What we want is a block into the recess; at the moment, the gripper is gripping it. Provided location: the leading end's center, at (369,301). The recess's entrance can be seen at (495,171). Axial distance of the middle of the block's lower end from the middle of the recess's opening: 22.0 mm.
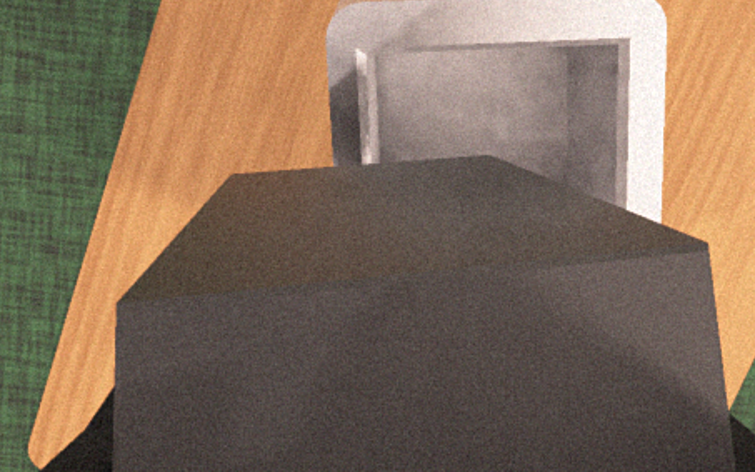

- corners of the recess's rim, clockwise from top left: (365,56), (621,46), (617,279), (376,290)
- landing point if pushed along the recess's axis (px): (373,239)
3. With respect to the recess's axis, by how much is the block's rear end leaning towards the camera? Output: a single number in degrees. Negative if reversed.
18
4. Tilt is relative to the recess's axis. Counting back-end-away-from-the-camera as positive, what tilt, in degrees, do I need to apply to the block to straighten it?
18 degrees
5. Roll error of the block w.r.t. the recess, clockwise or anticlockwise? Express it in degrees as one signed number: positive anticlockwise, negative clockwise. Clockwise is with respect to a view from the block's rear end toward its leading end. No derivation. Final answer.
-1
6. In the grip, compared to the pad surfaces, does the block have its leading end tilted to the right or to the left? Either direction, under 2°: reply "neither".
left
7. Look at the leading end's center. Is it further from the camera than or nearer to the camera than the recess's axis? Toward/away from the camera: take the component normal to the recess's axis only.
further
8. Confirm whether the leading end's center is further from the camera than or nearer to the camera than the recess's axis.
further
